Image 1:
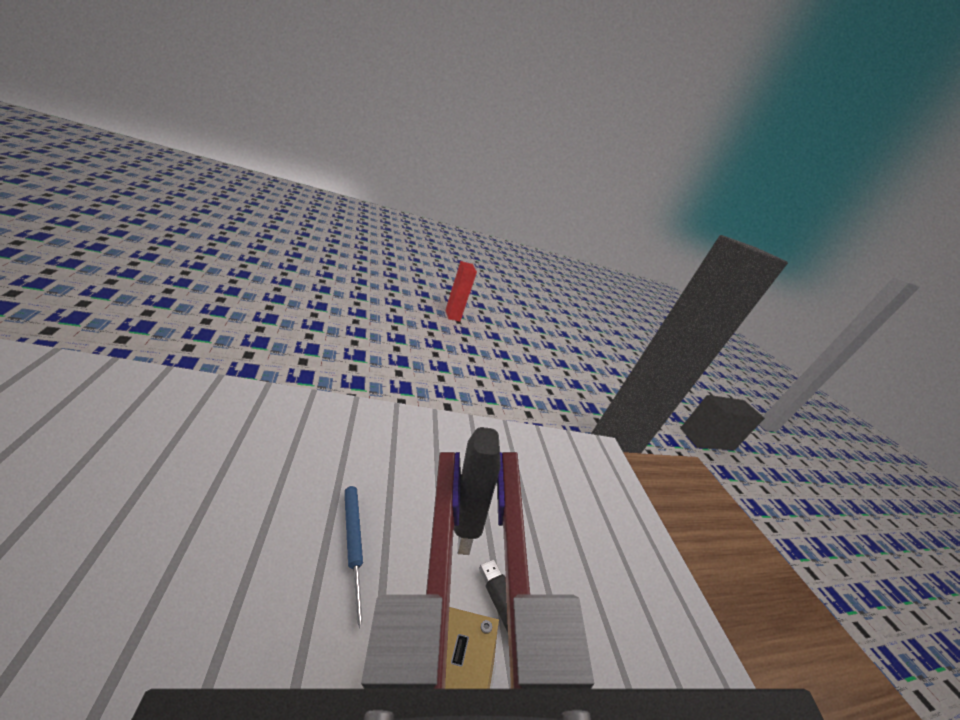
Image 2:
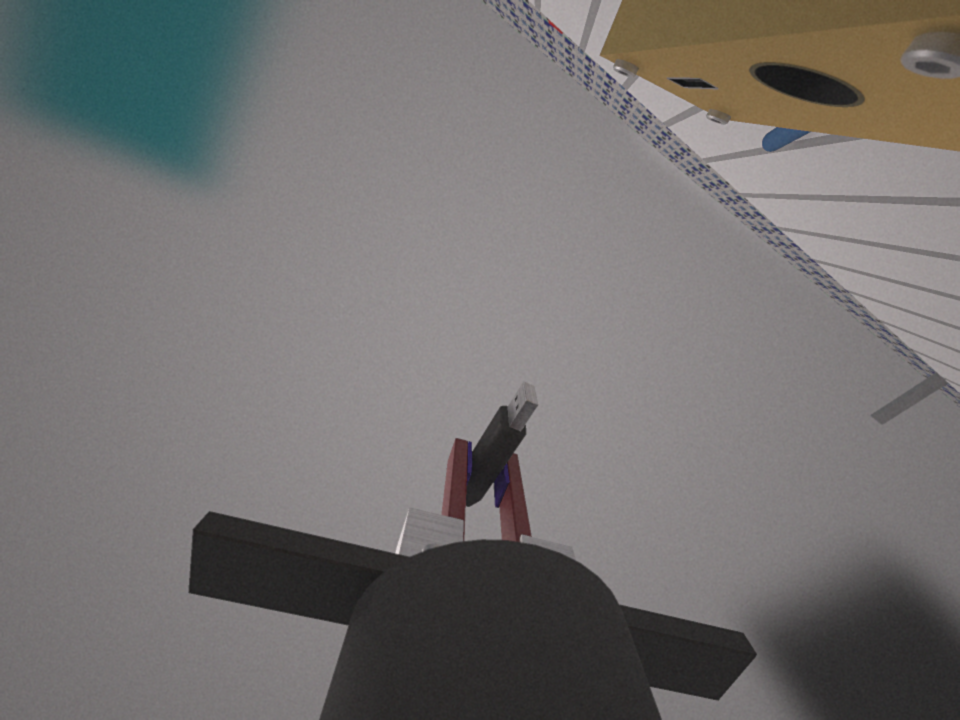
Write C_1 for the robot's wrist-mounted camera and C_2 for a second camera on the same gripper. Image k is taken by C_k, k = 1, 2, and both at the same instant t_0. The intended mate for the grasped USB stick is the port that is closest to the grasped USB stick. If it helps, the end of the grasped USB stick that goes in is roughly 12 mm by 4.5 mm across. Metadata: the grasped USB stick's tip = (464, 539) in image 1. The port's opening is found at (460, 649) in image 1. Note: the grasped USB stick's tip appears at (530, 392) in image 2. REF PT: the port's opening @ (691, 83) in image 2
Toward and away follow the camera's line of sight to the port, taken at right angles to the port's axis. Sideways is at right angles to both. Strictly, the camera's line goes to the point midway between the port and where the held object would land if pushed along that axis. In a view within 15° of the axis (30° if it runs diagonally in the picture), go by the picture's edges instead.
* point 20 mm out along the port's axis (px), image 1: (460, 627)
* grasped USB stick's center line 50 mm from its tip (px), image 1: (485, 444)
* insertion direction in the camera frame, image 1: [-0.04, 0.88, 0.48]
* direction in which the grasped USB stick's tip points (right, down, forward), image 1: [-0.15, 0.82, 0.56]
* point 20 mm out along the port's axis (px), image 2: (642, 175)
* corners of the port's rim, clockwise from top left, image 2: (668, 78), (700, 78), (716, 88), (683, 86)
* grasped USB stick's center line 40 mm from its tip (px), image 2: (477, 474)
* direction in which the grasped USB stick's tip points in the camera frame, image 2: [0.44, -0.80, -0.41]
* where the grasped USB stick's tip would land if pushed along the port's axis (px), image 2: (698, 80)
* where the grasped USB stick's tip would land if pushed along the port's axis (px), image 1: (460, 661)
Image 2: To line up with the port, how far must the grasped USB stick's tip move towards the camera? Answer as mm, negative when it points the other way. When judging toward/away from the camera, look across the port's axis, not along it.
-4.8
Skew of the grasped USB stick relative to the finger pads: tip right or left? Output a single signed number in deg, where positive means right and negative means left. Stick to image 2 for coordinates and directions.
+9
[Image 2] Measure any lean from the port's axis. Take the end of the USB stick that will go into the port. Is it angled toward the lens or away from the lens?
Away from the lens
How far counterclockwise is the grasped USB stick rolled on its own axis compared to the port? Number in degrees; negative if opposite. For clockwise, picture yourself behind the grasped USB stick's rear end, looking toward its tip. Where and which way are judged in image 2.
+13
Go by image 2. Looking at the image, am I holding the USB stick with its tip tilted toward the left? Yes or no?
No
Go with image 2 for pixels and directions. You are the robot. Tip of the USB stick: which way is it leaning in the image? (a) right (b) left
a
